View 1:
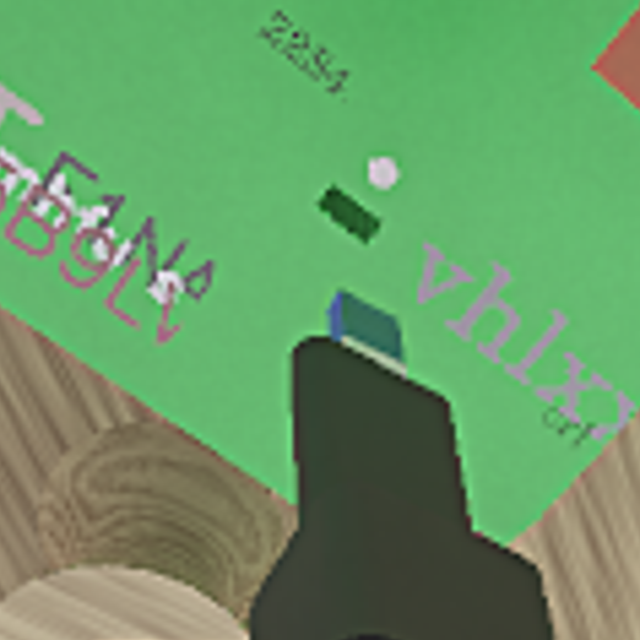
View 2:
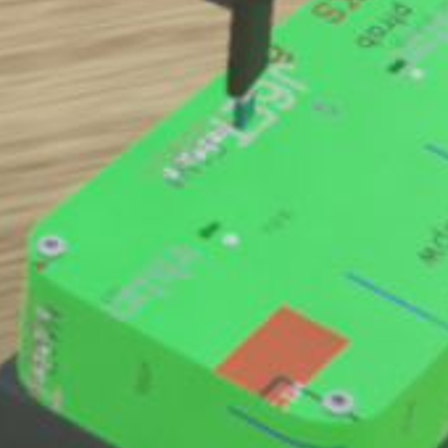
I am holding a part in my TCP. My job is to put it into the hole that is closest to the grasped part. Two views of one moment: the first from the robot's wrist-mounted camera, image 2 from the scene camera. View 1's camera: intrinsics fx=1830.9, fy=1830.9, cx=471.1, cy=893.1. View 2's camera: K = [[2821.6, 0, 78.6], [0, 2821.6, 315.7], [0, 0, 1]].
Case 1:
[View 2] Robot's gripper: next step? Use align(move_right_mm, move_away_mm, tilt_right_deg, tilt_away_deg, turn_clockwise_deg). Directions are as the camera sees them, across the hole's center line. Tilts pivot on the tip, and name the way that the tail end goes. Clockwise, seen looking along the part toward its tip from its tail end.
align(-2.7, 1.4, 3, 6, 7)
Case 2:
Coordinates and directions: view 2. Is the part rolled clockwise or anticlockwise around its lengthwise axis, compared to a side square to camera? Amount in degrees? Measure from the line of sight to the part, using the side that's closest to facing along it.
Can't tell exactly from this view: probably between 40 deg clockwise and 4 deg clockwise. I'd look again from closer, or from another side.
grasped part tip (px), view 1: [362, 313]
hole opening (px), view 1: [349, 215]
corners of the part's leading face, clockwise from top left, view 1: [339, 287], [398, 318], [385, 340], [326, 309]
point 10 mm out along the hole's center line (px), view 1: [343, 271]
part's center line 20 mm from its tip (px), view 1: [384, 496]
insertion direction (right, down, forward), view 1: [-0.01, -0.65, 0.76]
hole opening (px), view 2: [209, 229]
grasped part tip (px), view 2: [243, 122]
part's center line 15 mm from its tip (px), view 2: [249, 46]
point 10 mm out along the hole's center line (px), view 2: [216, 179]
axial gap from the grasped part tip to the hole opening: 22.5 mm
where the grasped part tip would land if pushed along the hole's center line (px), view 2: [225, 238]
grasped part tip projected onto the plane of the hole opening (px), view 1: [375, 180]
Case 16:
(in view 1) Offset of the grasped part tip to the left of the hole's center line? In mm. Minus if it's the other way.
-1.5
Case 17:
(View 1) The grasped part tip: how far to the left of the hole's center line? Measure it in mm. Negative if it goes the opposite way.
-1.5
